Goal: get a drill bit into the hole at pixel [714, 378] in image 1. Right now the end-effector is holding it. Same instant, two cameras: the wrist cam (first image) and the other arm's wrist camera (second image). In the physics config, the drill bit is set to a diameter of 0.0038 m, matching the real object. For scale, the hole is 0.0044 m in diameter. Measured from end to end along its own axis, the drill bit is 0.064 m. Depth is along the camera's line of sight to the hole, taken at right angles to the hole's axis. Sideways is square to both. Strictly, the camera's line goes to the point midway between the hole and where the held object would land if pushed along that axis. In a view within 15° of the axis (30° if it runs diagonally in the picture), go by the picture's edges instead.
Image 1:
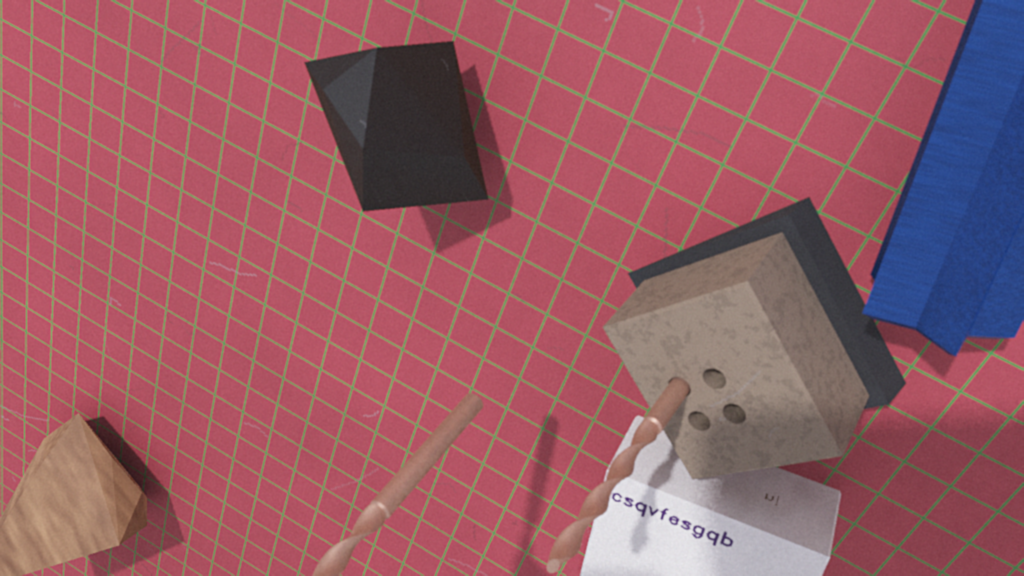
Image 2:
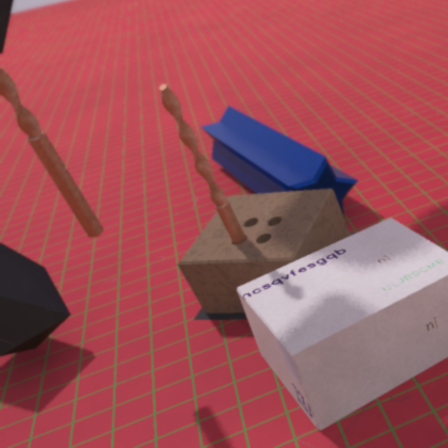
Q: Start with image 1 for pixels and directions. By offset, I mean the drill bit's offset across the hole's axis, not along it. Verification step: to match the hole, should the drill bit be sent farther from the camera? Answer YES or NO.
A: NO
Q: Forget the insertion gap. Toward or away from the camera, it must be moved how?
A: Toward the camera
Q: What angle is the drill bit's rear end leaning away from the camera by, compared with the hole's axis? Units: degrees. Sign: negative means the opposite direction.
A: +4
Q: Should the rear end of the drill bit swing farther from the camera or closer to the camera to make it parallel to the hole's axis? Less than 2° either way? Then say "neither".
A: closer
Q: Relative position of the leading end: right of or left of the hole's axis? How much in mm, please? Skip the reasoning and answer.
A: left, 30.1 mm
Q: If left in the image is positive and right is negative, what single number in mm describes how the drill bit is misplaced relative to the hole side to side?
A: +30.1 mm
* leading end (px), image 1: [475, 400]
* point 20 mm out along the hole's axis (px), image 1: [669, 445]
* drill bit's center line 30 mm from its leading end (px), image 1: [373, 517]
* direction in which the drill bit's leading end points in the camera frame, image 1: [0.51, -0.54, 0.67]
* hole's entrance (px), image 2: [251, 222]
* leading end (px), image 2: [96, 233]
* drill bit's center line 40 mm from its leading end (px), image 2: [6, 89]
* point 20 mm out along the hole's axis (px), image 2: [223, 164]
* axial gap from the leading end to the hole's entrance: 22.7 mm
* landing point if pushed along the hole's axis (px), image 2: [139, 301]
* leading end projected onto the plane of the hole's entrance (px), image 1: [538, 335]
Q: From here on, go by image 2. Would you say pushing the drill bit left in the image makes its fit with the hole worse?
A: Yes
